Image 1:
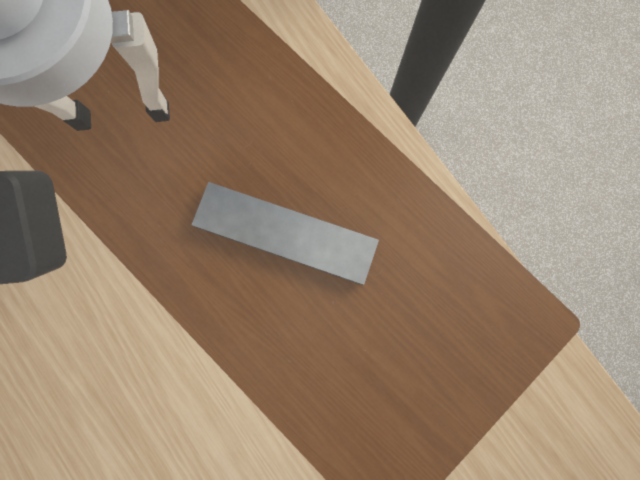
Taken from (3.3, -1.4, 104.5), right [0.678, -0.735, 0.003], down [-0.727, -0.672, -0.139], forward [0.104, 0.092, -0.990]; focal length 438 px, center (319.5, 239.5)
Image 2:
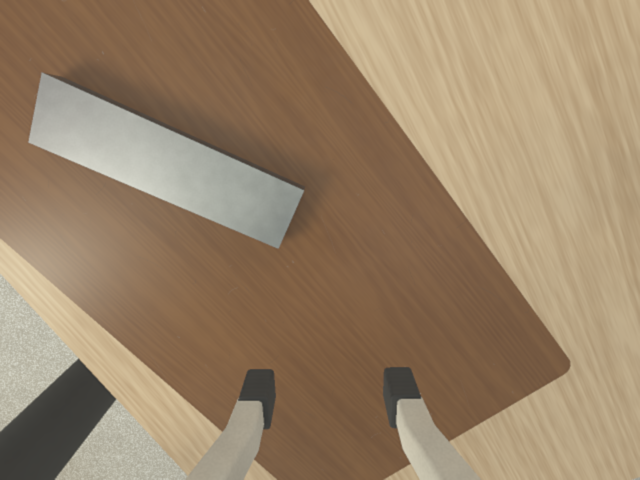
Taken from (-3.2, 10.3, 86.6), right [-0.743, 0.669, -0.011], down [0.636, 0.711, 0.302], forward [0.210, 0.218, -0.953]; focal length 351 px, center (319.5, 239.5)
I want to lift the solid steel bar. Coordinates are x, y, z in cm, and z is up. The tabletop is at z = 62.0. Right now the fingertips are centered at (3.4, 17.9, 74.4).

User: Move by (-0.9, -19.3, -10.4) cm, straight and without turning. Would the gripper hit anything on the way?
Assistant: No.

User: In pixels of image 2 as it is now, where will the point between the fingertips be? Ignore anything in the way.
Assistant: (115, 39)

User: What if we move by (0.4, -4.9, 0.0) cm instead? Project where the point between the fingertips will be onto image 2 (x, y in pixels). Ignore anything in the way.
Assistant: (237, 311)

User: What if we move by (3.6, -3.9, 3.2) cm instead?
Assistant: (170, 436)

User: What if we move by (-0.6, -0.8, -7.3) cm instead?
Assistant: (325, 286)

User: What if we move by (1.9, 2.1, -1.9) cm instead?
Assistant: (327, 404)
